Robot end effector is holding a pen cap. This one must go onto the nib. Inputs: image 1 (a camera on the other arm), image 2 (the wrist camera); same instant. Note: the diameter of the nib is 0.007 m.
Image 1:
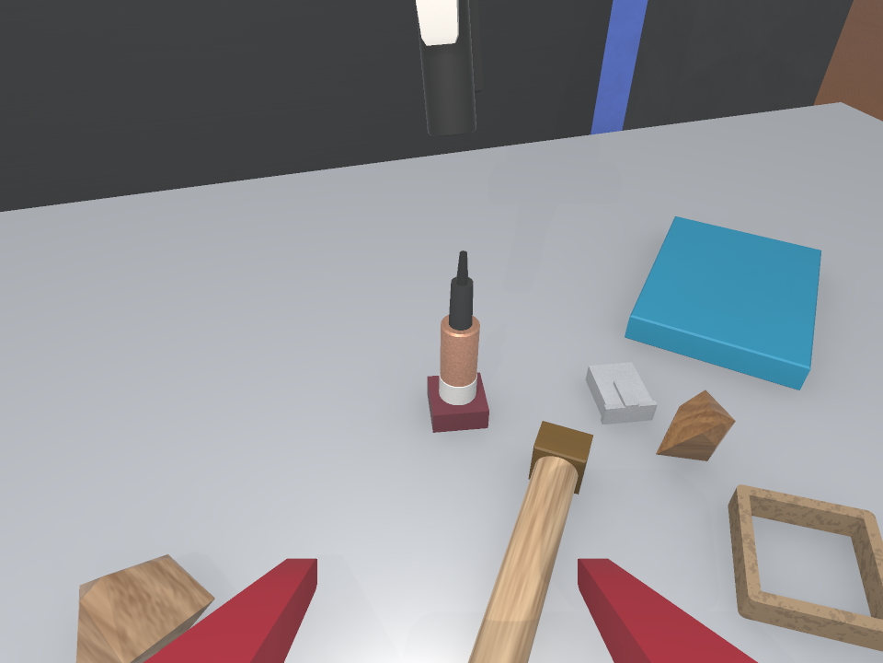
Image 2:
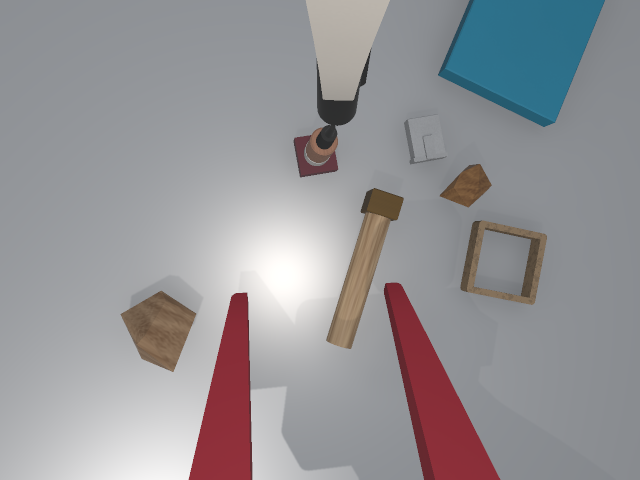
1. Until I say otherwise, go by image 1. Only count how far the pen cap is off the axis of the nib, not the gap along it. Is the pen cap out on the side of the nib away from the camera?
No
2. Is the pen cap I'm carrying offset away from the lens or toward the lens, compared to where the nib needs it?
It's offset toward the lens.
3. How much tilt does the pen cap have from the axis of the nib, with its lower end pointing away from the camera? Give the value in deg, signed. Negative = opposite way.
-13
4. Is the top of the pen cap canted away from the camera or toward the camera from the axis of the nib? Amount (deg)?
away, 13 deg
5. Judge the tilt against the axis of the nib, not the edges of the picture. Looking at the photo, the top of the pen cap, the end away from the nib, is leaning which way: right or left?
left
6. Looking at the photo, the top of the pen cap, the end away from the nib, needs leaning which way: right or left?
right
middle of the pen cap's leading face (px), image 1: (452, 131)
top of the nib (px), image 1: (463, 252)
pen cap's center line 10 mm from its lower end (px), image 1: (448, 86)
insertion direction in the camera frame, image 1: [-0.01, 0.77, 0.64]
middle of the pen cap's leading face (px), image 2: (336, 108)
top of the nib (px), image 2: (332, 127)
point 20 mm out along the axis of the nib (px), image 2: (341, 113)
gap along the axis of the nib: 34.8 mm
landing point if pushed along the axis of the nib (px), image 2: (322, 133)
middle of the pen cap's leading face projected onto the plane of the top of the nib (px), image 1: (448, 256)
